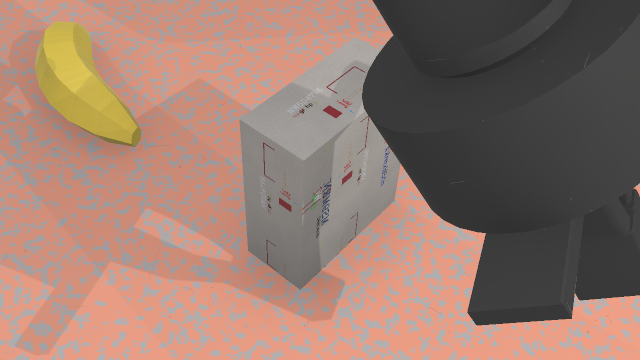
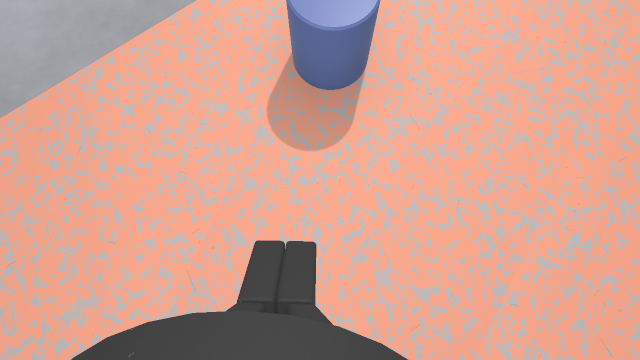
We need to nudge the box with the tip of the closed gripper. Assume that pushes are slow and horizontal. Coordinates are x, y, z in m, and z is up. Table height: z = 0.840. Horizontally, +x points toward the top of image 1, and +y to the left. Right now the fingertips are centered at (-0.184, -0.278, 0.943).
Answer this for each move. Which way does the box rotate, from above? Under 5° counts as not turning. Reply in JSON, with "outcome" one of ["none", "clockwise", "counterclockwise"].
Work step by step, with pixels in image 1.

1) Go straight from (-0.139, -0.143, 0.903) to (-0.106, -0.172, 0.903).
Center of mass: (327, 165)
Path: (210, 230) to (286, 169)
The line of the push goes through the center of mass.
That leaves almost no lever to turn it.
Answer: {"outcome": "none"}
